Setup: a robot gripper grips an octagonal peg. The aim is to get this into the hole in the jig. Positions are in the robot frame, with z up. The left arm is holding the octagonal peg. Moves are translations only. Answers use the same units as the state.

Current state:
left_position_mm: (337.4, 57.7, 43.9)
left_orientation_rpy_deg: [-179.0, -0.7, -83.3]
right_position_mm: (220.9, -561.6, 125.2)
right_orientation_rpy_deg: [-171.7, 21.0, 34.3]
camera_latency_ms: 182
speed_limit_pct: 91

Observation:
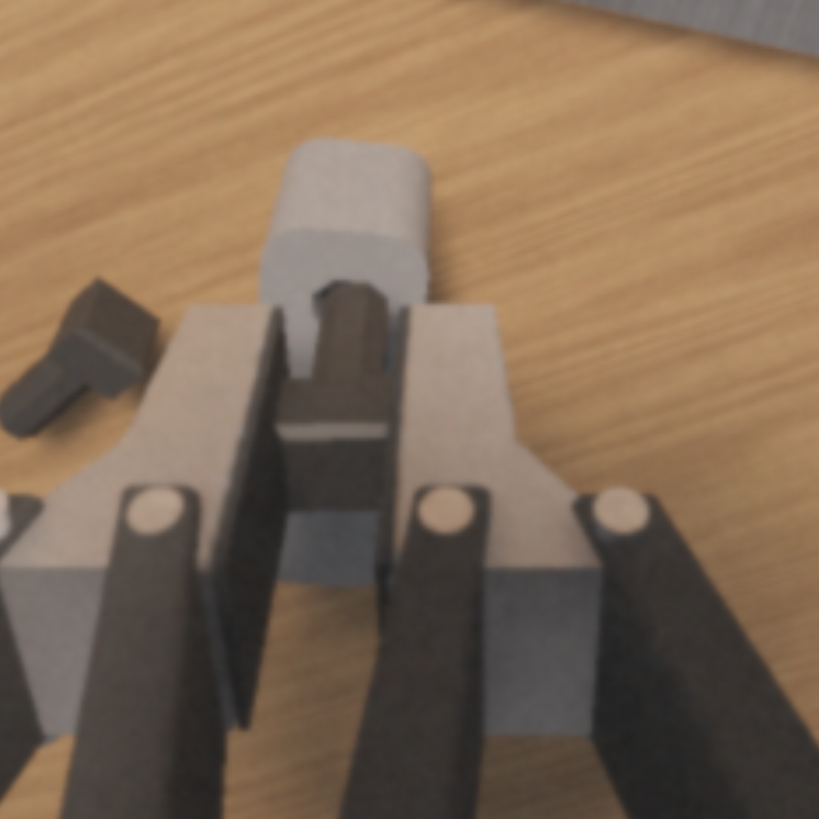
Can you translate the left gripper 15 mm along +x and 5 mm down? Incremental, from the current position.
(15.0, 0.0, -5.0)
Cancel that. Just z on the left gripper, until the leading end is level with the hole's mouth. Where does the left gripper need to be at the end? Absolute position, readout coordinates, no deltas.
(337.4, 57.7, 37.2)
